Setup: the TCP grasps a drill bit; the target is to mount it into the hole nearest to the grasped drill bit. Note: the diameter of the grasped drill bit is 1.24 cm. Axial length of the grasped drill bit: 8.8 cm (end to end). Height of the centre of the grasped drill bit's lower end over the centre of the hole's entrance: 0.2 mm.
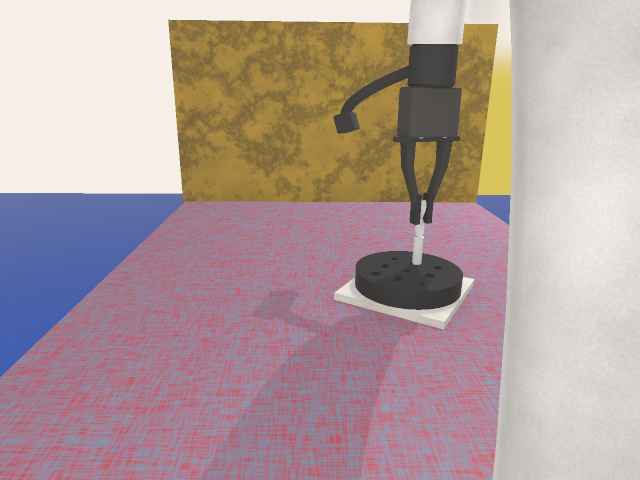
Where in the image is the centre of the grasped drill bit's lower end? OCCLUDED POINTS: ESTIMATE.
(416, 263)
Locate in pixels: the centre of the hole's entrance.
(415, 263)
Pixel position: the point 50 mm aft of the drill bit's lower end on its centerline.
(419, 228)
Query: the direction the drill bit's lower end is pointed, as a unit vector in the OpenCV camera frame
[-0.01, 0.95, 0.31]
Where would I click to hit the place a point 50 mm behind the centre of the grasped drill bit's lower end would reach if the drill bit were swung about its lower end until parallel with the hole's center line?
(419, 228)
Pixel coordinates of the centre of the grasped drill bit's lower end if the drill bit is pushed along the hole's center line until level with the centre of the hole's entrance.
(416, 263)
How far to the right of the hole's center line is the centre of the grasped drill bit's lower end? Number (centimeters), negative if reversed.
0.20
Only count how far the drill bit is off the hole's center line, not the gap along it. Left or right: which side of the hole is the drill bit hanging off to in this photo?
right
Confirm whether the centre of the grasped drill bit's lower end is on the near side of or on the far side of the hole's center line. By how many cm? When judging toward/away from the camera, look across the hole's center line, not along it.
Unclear from this view: probably between 1.20 cm to the near side and 0.40 cm to the far side. I'd look again from closer, or from another side.
